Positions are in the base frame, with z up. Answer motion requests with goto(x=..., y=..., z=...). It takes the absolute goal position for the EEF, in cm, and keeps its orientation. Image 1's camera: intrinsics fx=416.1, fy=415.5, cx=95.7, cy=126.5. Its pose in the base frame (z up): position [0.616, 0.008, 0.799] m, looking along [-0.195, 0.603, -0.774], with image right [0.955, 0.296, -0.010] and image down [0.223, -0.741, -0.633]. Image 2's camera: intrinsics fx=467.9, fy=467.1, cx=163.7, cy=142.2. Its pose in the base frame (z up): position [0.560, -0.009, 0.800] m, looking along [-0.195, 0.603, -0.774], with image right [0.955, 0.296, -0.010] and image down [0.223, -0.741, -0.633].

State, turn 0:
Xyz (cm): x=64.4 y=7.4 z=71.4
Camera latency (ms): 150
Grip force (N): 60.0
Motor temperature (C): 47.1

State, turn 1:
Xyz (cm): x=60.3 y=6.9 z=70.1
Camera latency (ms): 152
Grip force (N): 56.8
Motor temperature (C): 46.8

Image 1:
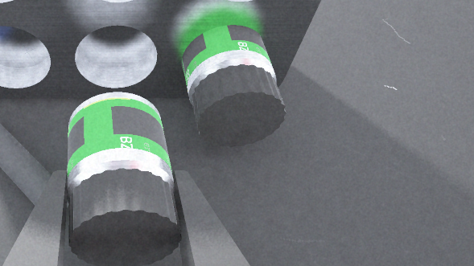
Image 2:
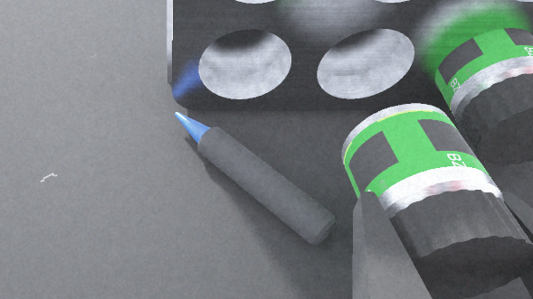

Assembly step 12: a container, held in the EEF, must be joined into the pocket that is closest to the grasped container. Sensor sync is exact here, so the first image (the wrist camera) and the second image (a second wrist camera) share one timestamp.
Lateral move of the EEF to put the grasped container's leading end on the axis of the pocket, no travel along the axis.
goto(x=60.4, y=6.9, z=69.9)
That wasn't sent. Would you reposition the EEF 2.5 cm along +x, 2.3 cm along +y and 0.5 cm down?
goto(x=62.8, y=9.2, z=69.6)
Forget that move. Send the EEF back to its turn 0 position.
goto(x=64.4, y=7.4, z=71.4)
